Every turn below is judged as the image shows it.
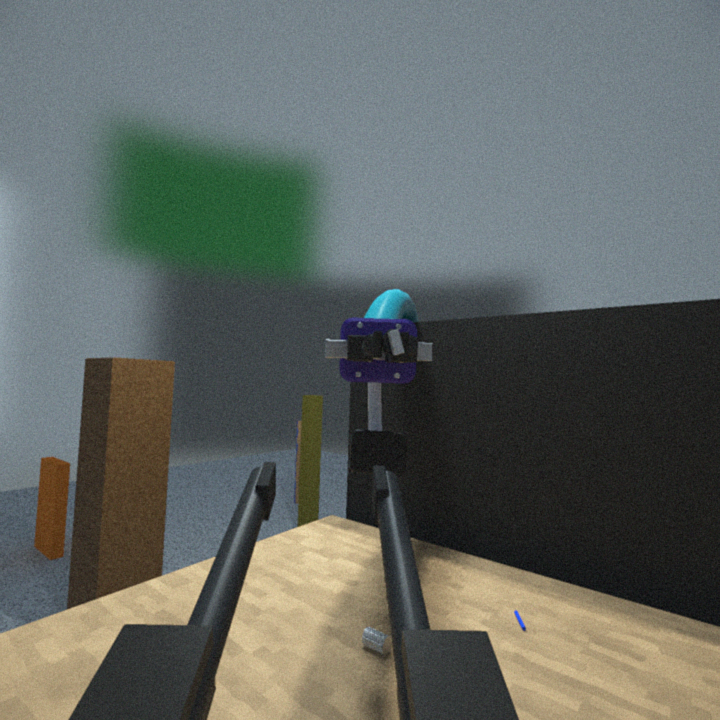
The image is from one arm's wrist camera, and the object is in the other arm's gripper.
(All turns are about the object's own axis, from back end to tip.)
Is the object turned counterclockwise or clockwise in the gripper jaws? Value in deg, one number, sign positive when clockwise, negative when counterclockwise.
-16
